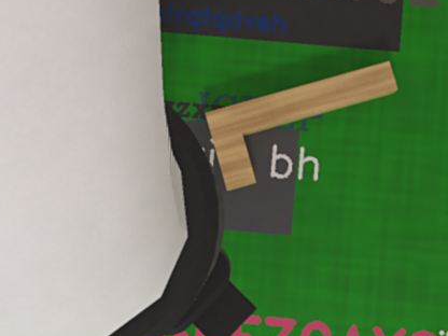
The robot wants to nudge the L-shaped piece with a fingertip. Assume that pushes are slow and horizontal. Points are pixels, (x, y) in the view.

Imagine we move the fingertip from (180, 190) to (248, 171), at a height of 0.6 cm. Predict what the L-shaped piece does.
It slides, and turns counterclockwise by about 15° (seen from above).
